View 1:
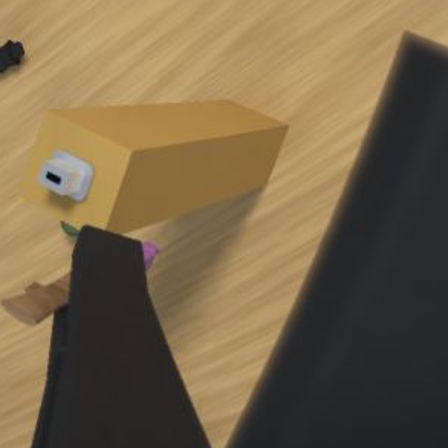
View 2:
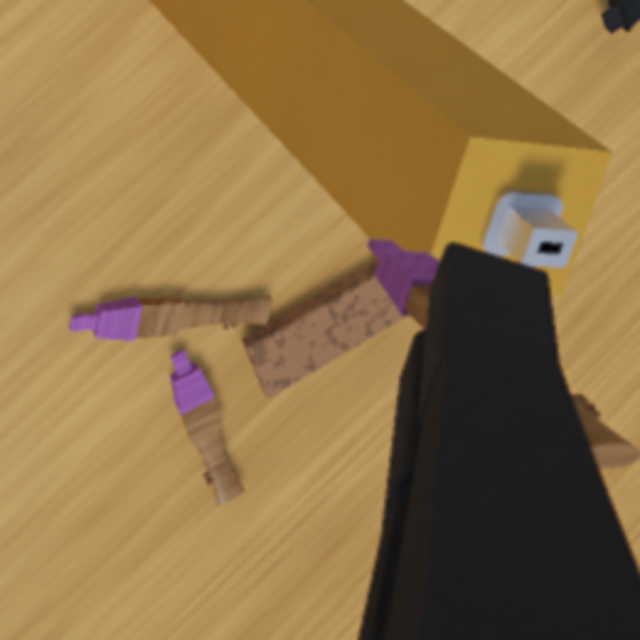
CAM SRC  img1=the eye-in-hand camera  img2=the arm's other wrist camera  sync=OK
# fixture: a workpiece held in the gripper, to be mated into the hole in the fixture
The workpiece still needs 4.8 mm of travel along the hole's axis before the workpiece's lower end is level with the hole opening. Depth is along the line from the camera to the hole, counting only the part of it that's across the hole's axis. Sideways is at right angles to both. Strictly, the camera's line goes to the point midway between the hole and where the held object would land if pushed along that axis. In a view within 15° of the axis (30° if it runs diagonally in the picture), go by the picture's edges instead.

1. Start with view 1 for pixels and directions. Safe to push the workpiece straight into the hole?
No. Swing the workpiece's tail end 3° up in the image, pivoting on its tip. Move the workpiece 21.1 mm up in the image and 24.0 mm away from the camera. Then slide it straight in.

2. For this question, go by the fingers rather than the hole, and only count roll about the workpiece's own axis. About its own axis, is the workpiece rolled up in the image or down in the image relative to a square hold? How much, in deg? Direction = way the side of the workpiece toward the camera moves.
0°
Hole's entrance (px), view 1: [53, 178]
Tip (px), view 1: [153, 246]
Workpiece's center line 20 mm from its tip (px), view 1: [106, 270]
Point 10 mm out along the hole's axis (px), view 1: [29, 182]
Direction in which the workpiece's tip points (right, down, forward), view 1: [0.52, -0.03, 0.85]
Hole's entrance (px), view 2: [550, 248]
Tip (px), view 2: [379, 243]
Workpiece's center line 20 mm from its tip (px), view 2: [459, 317]
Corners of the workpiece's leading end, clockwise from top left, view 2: [368, 238], [392, 240], [389, 248], [366, 246]
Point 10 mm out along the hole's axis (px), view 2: [590, 283]
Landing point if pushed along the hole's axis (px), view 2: [362, 225]
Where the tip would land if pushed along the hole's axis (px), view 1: [163, 243]

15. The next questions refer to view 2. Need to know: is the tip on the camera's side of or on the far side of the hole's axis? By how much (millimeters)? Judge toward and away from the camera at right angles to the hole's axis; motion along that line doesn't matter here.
28.0 mm to the camera's side

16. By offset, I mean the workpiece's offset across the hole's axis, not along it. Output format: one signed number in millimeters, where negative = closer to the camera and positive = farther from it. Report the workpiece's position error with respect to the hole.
-28.0
